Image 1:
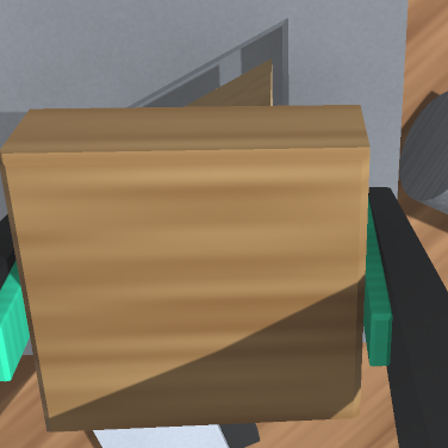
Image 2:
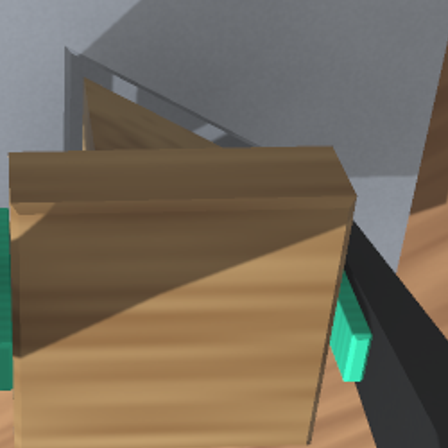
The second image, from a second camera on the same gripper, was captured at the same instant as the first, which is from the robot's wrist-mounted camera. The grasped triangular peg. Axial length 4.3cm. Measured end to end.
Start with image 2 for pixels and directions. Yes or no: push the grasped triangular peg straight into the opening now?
Yes. It's lined up and straight, so push it straight in.
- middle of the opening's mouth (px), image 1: [221, 129]
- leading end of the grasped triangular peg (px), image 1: [222, 140]
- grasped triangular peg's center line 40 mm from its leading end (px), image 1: [198, 290]
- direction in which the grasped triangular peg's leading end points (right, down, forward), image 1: [-0.08, -0.39, 0.92]
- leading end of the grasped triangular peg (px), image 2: [137, 162]
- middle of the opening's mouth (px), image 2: [137, 160]
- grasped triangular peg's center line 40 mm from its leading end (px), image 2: [170, 325]
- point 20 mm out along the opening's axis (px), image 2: [152, 233]
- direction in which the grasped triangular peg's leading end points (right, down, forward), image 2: [-0.03, -0.56, 0.83]
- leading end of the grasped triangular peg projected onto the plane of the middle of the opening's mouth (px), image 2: [135, 155]
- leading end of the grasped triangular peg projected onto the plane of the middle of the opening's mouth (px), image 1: [223, 135]
